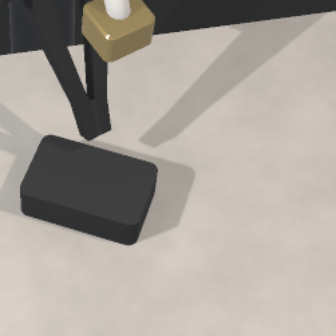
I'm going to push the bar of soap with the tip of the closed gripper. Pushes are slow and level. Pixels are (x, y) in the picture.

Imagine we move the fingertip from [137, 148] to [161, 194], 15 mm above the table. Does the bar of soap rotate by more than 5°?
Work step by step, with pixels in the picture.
In the picture, it goes mostly down.
The center of mass is at [88, 189].
The push's line passes right of the center of mass.
Pushing down, right of the center of mass, turns it clockwise.
Answer: Yes.
